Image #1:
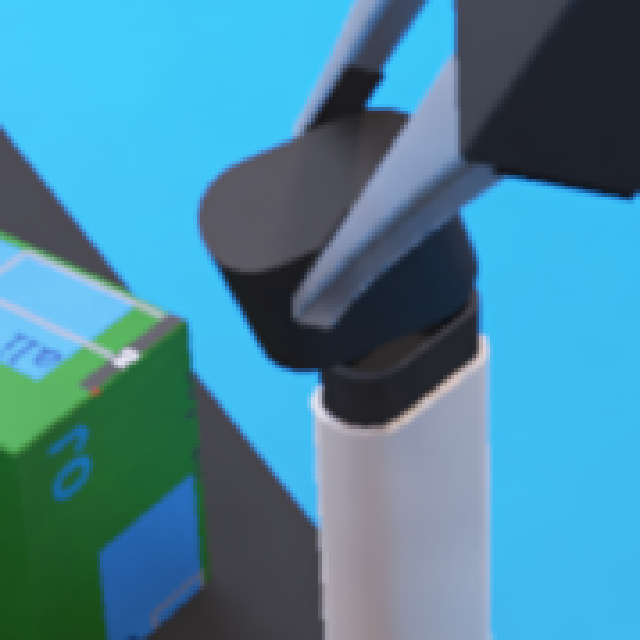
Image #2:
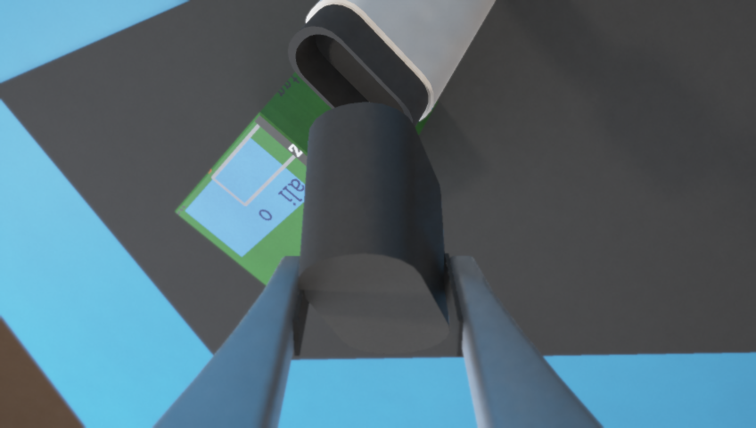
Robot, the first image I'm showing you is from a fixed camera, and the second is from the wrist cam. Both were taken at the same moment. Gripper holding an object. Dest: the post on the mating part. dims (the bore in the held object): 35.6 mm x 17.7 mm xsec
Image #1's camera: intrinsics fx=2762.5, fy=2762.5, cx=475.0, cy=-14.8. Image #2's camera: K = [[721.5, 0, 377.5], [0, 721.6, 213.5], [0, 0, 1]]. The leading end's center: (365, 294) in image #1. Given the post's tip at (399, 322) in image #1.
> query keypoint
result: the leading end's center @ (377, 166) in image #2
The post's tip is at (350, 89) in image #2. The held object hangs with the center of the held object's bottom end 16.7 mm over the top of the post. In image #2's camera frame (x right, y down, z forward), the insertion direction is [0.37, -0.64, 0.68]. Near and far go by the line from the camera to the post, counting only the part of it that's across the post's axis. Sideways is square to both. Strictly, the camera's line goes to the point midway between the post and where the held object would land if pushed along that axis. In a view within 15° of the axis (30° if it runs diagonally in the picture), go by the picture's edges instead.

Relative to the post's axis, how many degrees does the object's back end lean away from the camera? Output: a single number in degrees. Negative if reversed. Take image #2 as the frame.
+1
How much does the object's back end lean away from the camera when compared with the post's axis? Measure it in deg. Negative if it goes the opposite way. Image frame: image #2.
+1
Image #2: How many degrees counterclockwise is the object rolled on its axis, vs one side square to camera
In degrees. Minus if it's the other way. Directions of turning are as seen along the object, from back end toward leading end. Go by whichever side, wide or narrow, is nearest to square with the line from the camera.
+18
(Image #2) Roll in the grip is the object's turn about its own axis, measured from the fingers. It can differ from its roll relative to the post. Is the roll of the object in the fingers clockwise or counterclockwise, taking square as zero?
Counterclockwise
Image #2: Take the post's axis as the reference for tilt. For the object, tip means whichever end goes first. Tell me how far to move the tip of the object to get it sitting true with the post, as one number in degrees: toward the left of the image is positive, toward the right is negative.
-24°
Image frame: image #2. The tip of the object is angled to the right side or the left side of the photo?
It is angled to the left side.
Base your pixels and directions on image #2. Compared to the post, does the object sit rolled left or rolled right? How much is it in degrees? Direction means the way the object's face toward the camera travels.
33° right
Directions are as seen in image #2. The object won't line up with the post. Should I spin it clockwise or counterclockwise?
Spin it 33° counterclockwise.
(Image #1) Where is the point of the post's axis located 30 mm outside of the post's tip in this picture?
(395, 182)
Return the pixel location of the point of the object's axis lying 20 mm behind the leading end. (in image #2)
(377, 246)
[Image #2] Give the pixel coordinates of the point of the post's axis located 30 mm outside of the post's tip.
(290, 169)
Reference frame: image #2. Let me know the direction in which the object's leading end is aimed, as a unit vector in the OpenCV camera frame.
[0.00, -0.82, 0.57]
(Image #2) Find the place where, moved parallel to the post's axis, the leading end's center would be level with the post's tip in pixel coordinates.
(405, 122)
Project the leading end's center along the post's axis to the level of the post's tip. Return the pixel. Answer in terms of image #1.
(368, 372)
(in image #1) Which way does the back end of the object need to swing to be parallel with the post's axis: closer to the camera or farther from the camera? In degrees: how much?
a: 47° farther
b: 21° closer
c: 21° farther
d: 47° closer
c
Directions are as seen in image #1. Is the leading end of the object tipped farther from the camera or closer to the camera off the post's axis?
Farther
